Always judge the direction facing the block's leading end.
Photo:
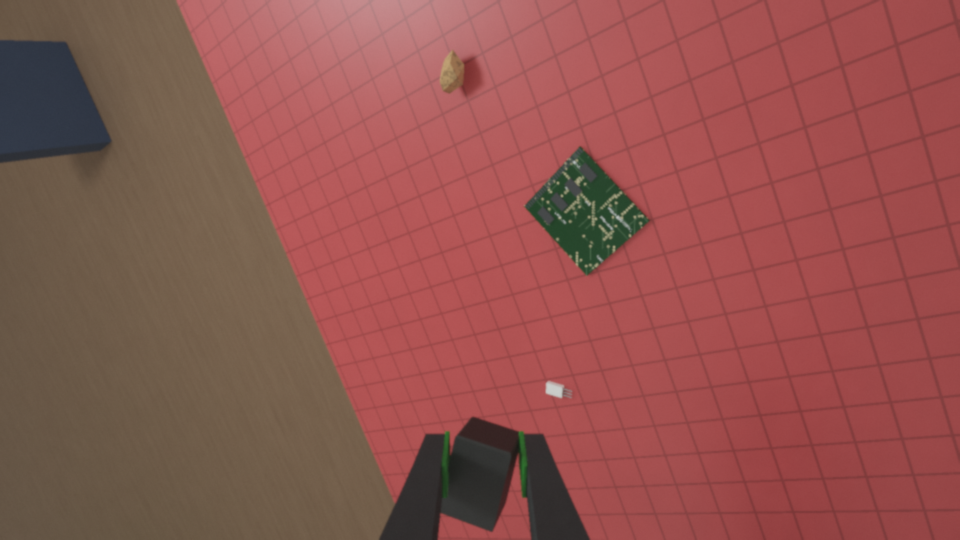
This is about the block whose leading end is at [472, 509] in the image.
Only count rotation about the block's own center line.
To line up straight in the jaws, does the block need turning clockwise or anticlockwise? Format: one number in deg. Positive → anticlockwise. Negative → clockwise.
-15

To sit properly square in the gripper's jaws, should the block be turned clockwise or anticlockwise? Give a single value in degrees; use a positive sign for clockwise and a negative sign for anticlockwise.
15
